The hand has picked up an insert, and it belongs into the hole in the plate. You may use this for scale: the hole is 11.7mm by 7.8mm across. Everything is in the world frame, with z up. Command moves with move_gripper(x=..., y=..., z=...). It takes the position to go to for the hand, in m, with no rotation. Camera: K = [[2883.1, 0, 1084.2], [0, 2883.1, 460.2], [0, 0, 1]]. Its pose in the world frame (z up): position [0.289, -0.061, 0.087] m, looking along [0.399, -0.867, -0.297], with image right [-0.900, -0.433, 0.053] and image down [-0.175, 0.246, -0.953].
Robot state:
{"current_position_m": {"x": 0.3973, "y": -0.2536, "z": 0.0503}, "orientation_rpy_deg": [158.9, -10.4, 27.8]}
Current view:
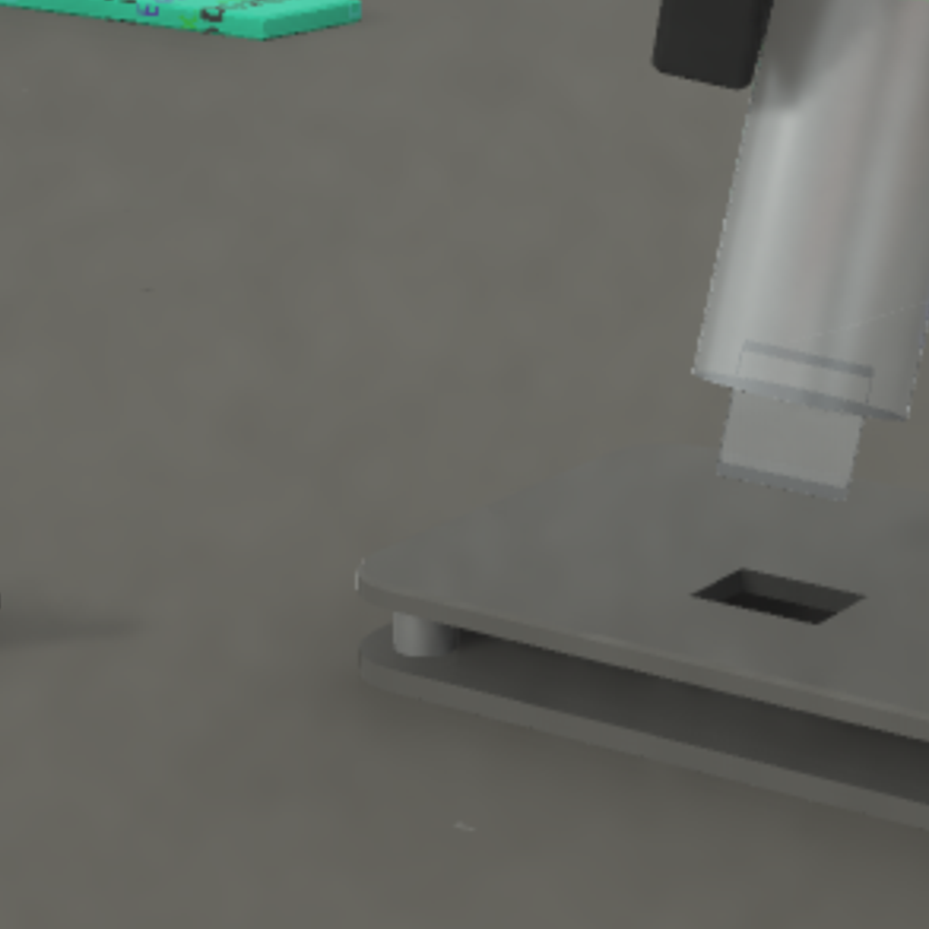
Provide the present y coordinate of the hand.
-0.2536
